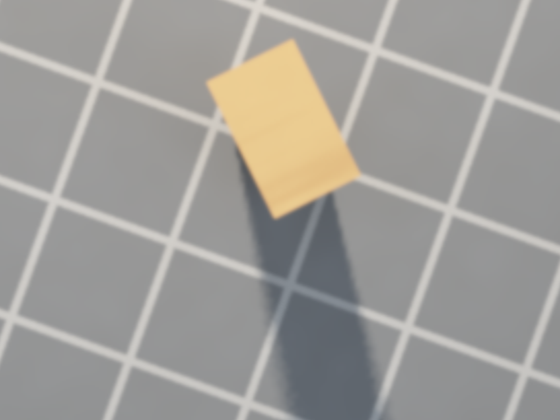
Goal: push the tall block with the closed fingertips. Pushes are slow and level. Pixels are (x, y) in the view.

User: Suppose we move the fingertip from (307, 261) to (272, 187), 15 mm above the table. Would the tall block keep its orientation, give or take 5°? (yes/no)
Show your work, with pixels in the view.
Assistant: In the view, it goes mostly up.
The center of mass is at (280, 137). Projected to the push's height, it's at (278, 141).
The push's line passes left of the center of mass.
Pushing up, left of the center of mass, turns it clockwise.
Answer: no
